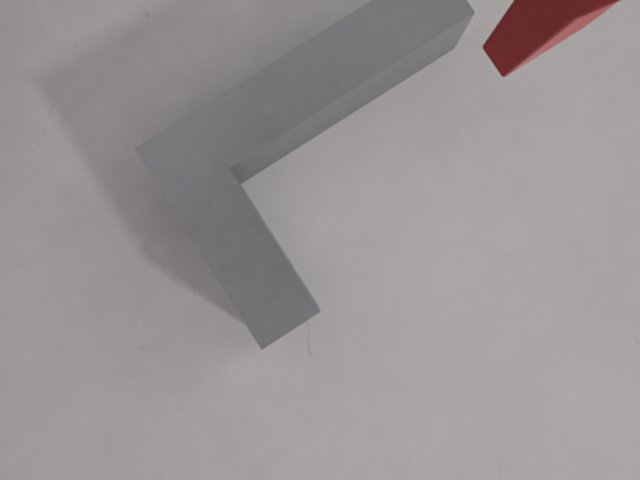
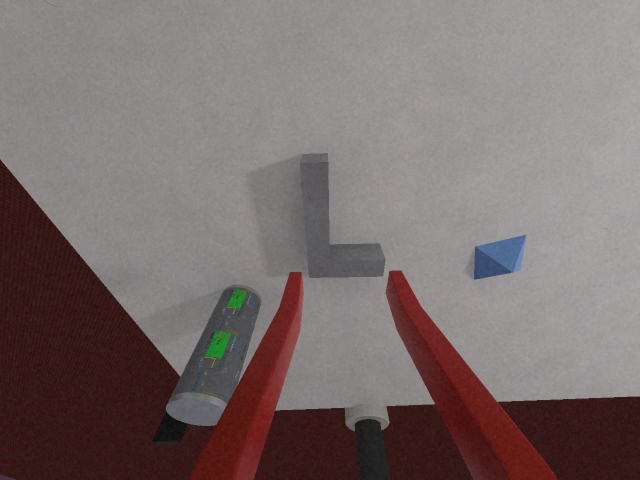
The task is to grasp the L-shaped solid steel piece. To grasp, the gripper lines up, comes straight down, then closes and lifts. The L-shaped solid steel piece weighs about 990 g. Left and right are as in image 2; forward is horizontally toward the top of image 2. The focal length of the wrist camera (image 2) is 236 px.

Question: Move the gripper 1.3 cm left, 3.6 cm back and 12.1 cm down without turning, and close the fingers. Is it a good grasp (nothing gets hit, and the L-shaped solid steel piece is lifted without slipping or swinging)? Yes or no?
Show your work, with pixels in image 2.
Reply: Open fingertips: [300, 229] and [344, 229]
Their height above the table: 0.5 cm
Way in: clear.
The fingers overlap it by 2.5 cm from their tips.
Width at the pads: 2.2 cm
Once gripped, the pads press on it head-on.
Weight: about 990 g
Center of mass: [330, 234], 1.2 cm horizontally from the middle of where it's gripped
The pads can hold that.
Answer: Yes
